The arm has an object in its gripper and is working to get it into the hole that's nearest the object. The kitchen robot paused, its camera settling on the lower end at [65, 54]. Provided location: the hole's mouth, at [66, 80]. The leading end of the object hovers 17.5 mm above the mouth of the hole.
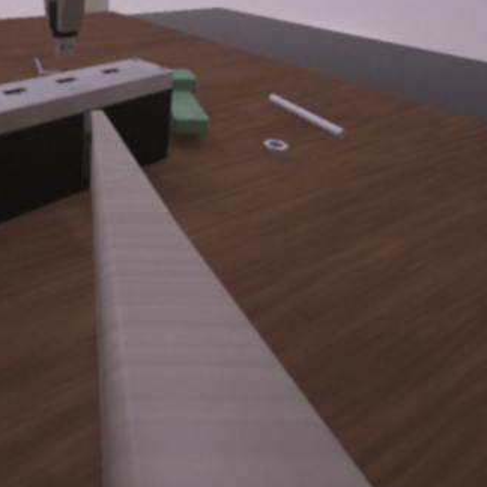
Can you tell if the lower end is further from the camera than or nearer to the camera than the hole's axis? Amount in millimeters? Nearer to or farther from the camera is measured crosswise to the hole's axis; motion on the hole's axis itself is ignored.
Can't tell exactly from this view: somewhere between 7.0 mm nearer and 6.0 mm further. I'd look again from closer, or from another side.
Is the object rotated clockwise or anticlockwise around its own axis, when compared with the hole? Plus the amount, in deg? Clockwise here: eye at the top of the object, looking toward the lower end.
Can't tell exactly from this view: probably between 13 deg clockwise and 25 deg anticlockwise. A closer look or another angle would help.
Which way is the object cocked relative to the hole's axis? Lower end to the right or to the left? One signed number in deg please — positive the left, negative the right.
0
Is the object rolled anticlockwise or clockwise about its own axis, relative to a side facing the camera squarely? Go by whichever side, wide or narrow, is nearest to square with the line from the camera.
Anticlockwise
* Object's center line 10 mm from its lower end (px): [65, 39]
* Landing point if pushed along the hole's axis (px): [64, 80]
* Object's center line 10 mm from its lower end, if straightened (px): [65, 39]
